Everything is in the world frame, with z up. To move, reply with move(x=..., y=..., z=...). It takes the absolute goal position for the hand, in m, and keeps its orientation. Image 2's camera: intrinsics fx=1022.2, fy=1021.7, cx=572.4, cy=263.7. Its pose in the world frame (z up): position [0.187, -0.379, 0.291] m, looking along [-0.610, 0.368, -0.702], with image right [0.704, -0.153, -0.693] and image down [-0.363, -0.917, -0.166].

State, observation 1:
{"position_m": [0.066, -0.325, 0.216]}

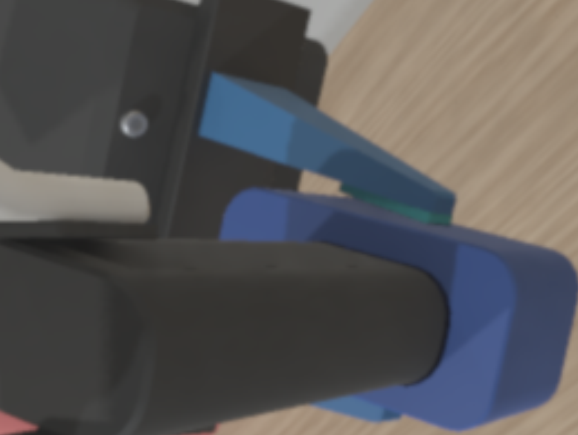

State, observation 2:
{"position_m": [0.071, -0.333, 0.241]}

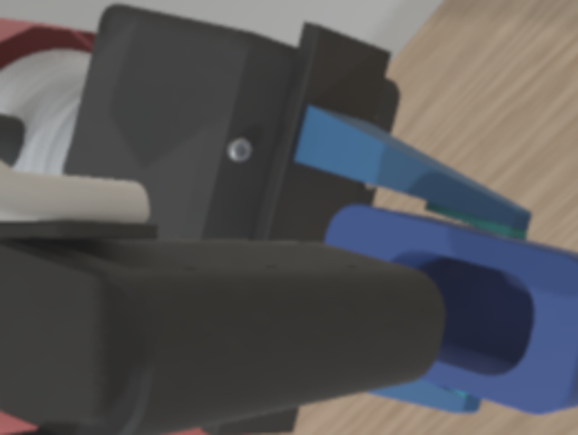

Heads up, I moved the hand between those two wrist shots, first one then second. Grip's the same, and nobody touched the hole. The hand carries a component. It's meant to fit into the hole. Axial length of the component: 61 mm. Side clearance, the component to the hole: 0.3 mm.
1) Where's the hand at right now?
[0.071, -0.333, 0.241]
